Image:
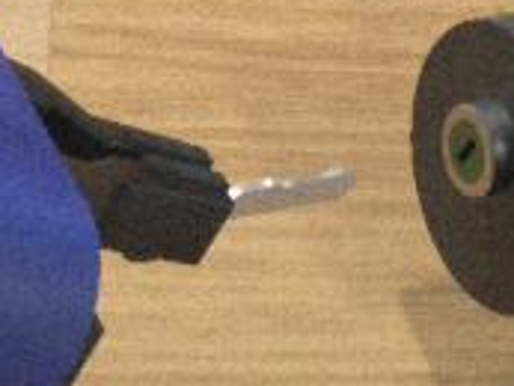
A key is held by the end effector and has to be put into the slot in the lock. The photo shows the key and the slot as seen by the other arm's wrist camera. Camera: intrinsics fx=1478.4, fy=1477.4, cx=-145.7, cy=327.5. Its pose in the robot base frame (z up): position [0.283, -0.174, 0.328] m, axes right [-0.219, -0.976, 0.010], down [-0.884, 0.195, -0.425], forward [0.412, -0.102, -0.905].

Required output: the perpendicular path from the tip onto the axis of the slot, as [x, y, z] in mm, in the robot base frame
[-0.1, 0.0, 2.2]

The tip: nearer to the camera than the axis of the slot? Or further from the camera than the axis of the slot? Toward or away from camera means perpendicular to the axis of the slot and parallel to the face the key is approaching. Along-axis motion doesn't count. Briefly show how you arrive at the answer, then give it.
Tip at x=353, y=178, slot at x=466, y=151
Gap along the axis ≈ 24.5 mm
Pushed straight in, it lands at x=462, y=156
Its miss has a component of 4.9 px further from the camera
Scale that way ≈ 2.5 px/mm
Offset = 4.9 / 2.5 = 2.0 mm
So: Further

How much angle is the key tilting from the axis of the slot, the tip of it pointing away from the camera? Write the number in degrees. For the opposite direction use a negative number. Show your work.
Tip at x=353, y=178
20 mm back along its center line: x=262, y=195
If it were straight, that would be at x=262, y=196
The difference has a component of 0.4 px further from the camera
At about 1.86 px/mm, that's 0.4 / 1.86 = 0.2 mm
Its back end leans asin(0.2 / 20) = 1° that way, so its tip points nearer to the camera
So: -1

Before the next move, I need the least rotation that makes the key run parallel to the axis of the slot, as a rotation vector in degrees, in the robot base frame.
[1, 0, 0]

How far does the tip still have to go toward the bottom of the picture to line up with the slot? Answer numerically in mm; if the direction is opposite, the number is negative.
-0.9

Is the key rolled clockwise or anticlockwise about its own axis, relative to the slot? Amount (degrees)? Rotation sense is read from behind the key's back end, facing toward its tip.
Unclear from this view: somewhere between 14 degrees anticlockwise and 50 degrees anticlockwise. A closer look or another angle would help.
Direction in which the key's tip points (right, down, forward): [0.98, -0.19, 0.09]
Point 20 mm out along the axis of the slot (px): x=377, y=169
